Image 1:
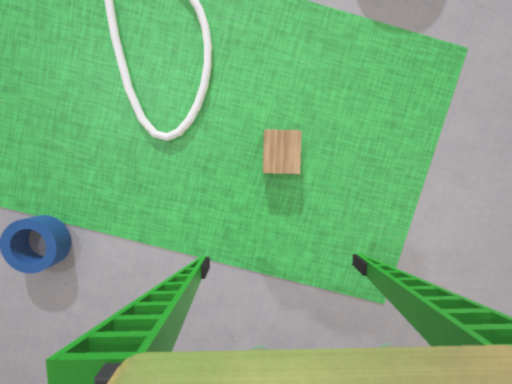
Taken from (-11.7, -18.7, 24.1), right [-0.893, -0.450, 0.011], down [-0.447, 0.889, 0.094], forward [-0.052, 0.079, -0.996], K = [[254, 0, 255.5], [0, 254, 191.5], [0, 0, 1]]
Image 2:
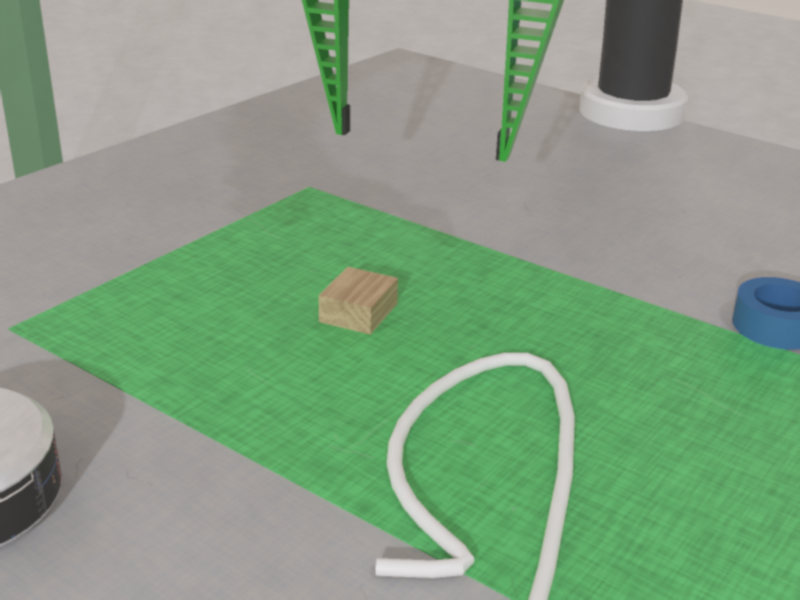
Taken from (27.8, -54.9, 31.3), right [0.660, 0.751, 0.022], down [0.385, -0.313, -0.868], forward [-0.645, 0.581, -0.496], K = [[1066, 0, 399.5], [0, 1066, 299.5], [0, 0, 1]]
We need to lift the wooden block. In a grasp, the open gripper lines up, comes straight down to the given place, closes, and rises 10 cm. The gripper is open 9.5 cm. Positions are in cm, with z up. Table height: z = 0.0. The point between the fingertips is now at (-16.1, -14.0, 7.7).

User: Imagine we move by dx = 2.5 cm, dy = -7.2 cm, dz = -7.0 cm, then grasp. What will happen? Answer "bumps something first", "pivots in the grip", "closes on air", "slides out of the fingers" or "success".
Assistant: success

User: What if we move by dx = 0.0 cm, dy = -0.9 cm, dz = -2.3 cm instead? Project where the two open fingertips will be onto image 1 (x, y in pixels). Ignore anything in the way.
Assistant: (220, 240) and (346, 238)

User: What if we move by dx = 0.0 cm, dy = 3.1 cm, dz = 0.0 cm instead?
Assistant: (190, 301) and (330, 298)

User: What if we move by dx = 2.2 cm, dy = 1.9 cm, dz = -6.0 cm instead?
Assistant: (190, 244) and (295, 243)

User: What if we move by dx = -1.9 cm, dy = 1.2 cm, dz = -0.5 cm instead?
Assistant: (228, 285) and (364, 283)

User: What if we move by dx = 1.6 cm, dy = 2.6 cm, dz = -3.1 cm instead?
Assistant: (183, 266) and (303, 264)

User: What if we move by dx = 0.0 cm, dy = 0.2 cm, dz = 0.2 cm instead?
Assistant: (207, 266) and (351, 263)

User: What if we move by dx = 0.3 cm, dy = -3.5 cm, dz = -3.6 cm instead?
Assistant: (233, 205) and (352, 204)

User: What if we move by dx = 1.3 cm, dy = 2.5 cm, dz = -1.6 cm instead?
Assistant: (183, 275) and (312, 272)
